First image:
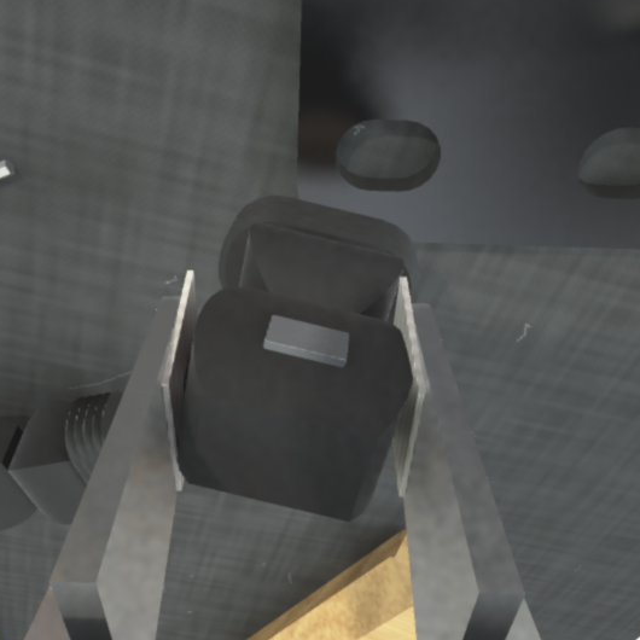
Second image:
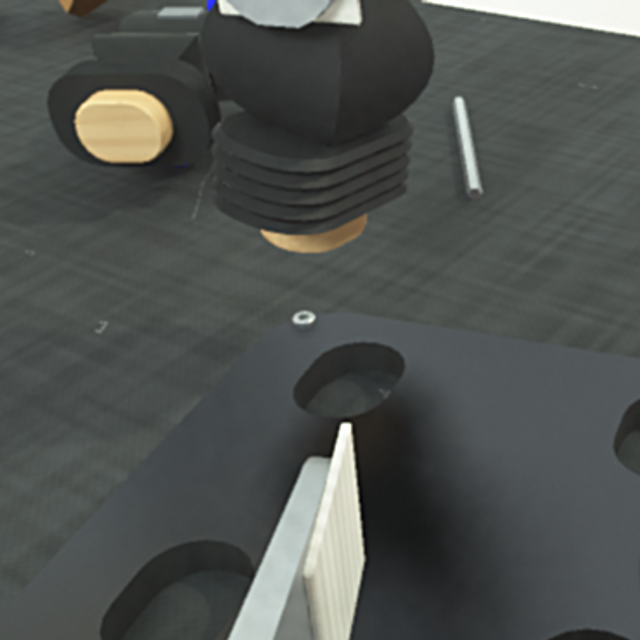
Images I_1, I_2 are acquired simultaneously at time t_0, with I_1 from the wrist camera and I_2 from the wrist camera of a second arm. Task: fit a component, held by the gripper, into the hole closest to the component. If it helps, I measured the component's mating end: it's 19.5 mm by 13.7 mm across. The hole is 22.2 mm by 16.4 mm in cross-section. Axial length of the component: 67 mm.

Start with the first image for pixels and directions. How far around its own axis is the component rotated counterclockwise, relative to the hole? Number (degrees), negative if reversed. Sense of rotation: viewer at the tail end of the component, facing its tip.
-10
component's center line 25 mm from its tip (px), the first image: (313, 301)
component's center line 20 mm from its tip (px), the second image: (319, 107)
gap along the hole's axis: 19 mm

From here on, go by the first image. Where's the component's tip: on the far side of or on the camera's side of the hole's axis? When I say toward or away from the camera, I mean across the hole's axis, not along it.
far side
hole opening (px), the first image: (387, 156)

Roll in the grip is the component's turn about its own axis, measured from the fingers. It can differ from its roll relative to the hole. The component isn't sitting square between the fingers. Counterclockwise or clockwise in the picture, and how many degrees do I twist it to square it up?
Counterclockwise, 10°

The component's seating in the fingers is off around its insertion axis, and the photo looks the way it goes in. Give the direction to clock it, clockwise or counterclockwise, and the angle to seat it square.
counterclockwise, 10°

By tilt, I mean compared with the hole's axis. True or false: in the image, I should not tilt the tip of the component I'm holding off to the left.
False

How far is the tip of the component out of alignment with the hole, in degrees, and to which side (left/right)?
4 degrees, right
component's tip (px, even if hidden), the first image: (325, 244)
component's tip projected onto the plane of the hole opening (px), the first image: (324, 196)
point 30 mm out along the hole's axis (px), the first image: (401, 233)
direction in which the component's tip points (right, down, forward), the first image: [0.11, -0.48, 0.87]
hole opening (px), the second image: (350, 378)

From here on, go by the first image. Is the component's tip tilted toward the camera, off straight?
No.

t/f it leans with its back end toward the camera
true
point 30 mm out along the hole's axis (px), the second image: (321, 210)
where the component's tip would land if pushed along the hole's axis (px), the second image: (331, 328)
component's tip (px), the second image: (313, 229)
